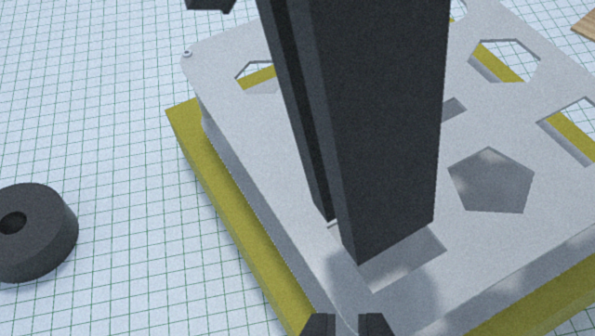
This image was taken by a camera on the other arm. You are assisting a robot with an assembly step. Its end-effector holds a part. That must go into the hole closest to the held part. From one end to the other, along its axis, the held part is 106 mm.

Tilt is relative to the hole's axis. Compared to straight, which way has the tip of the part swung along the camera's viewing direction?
Away from the camera
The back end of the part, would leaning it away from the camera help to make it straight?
Yes
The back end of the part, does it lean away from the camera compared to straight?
No
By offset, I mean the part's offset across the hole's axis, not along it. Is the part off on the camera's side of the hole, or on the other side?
the camera's side
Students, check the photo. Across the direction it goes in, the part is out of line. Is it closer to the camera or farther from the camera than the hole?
Closer
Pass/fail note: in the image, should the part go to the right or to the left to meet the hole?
To the right
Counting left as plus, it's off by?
4.6 mm
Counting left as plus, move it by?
-4.6 mm
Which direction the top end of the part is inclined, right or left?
It is inclined to the left.
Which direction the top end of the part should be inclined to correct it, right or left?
It should be inclined to the right.
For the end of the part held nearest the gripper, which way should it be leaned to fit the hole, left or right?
right
